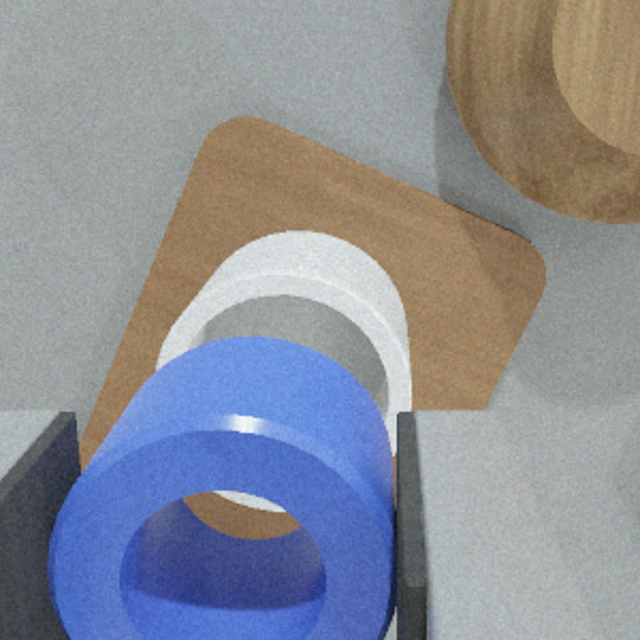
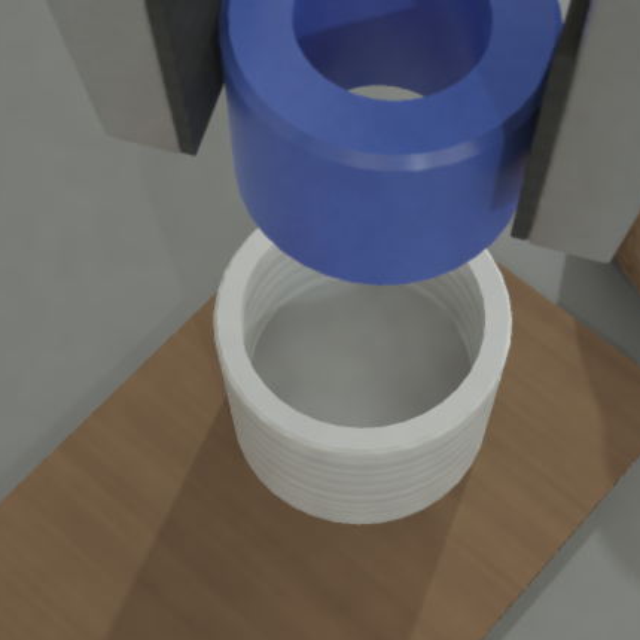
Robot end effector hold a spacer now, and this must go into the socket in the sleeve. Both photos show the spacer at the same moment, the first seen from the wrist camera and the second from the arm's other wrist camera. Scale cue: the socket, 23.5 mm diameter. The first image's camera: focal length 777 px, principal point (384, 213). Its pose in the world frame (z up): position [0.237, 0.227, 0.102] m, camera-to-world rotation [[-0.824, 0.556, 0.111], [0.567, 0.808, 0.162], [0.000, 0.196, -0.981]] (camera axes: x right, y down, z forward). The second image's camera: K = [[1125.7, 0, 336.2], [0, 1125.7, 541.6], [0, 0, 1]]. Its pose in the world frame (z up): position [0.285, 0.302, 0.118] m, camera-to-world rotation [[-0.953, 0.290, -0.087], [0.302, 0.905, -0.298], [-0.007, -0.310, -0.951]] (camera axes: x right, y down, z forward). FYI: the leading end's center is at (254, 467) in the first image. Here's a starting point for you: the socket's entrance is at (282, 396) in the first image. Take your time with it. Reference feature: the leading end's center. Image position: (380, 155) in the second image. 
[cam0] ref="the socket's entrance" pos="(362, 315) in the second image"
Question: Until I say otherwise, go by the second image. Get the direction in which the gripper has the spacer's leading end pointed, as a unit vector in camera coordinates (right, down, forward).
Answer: [-0.02, 0.30, 0.95]
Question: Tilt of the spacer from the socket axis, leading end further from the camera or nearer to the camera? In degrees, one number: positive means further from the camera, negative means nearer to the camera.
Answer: 0
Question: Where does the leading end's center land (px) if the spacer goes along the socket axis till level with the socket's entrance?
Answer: (374, 290)
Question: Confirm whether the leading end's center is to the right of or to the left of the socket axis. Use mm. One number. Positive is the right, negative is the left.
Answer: 1.0
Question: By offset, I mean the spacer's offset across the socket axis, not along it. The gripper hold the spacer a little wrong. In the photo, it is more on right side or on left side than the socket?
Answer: Right side
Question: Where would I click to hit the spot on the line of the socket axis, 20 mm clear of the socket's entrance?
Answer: (366, 187)
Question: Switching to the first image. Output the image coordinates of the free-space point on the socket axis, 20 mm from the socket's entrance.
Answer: (252, 497)
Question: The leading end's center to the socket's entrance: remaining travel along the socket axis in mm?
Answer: 20.3 mm
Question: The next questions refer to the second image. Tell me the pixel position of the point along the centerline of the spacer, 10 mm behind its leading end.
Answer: (388, 66)
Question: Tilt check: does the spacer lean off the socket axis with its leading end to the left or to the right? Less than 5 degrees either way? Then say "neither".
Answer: neither
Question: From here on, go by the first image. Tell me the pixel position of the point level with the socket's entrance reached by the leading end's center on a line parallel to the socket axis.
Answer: (284, 371)
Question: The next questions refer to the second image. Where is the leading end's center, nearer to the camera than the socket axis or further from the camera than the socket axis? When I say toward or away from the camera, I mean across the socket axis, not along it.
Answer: further
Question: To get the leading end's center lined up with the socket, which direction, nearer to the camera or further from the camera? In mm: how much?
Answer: nearer, 2.8 mm
